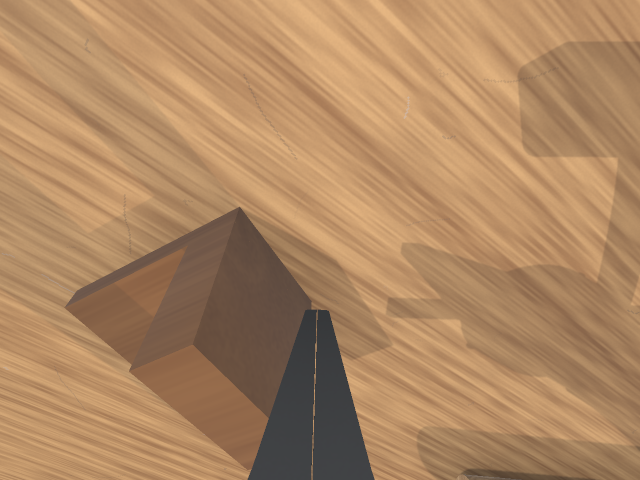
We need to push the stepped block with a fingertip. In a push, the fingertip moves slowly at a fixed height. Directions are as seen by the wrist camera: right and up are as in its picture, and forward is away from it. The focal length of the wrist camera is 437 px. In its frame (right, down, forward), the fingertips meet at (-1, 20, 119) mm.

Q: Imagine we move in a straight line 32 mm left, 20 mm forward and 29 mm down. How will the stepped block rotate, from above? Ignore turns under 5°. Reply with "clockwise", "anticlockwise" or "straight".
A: straight
